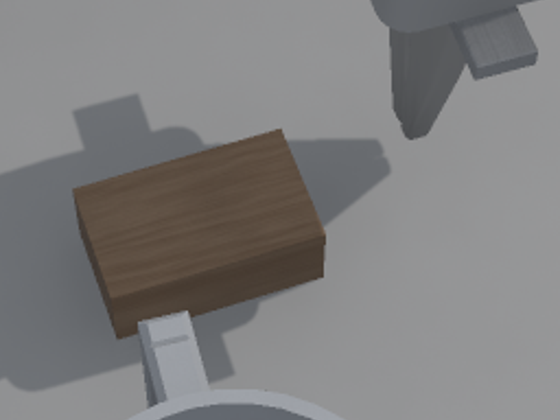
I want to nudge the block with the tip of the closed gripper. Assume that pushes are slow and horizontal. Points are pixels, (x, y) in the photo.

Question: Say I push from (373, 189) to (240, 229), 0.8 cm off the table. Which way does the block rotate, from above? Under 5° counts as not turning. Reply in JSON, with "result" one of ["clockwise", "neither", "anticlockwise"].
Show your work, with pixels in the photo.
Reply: In the photo, it goes mostly left.
The center of mass is at (199, 233). Projected to the push's height, it's at (199, 241).
The push's line passes through the center of mass.
Pushing left, through the center of mass, slides it with almost no turn.
Answer: {"result": "neither"}
